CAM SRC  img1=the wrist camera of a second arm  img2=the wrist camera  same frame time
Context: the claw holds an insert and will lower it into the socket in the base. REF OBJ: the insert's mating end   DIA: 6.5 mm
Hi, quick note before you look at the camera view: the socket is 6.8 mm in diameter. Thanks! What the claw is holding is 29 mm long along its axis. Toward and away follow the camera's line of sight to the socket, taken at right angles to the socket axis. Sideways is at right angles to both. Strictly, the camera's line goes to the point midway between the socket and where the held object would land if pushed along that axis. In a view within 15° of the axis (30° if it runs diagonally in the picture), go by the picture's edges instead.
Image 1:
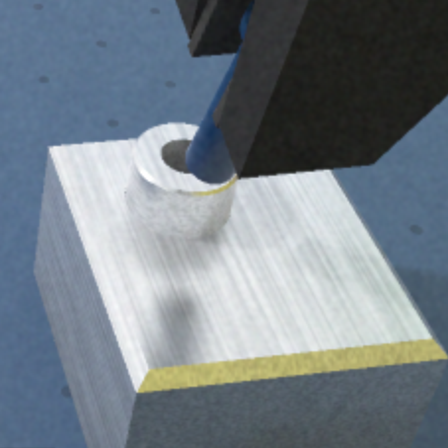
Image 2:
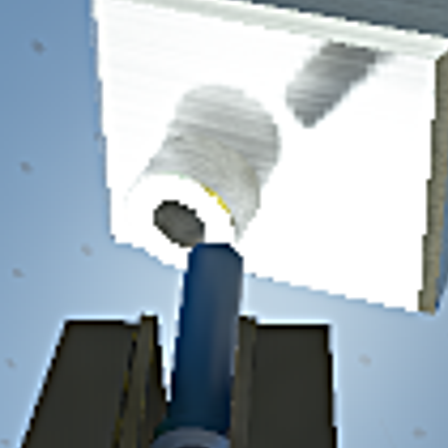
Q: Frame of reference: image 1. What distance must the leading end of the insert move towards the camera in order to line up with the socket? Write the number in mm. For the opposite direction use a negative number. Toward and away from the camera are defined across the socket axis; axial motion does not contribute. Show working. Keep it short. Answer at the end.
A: Image 1: tip at (210, 161), socket at (186, 156)
Image 2: tip at (215, 262), socket at (178, 224)
Let g be the gap along the axis, d the offset away from image 1's camera, and s the offset to the right in image 1
s ≈ 3.1 mm
In image 1 it looks 0.0 mm out along the axis: 0.76 g + 0.65 d - 0.01 s = 0.0
In image 2 it looks 5.7 mm across the axis (right is positive): -1.0 d - 0.01 s = 5.7
Solving: g = 4.9 mm, d = -5.7 mm
So: -5.7

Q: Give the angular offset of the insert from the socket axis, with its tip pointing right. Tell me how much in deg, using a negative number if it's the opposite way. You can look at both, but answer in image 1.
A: -9

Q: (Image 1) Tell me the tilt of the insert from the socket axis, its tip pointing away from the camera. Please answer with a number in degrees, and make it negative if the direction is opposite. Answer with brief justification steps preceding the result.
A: Tip at (210, 161)
10 mm back along its center line: (233, 119)
If it were straight, that would be at (224, 100)
The difference has a component of 13.9 px towards the camera
At about 5.21 px/mm, that's 13.9 / 5.21 = 2.7 mm
Its tail end leans asin(2.7 / 10) = 16° that way, so its tip points away from the camera
So: +16
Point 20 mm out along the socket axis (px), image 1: (212, 34)
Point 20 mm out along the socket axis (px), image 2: (103, 335)
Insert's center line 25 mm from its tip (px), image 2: (198, 427)
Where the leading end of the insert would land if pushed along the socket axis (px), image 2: (232, 236)
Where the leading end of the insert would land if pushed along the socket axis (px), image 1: (204, 190)
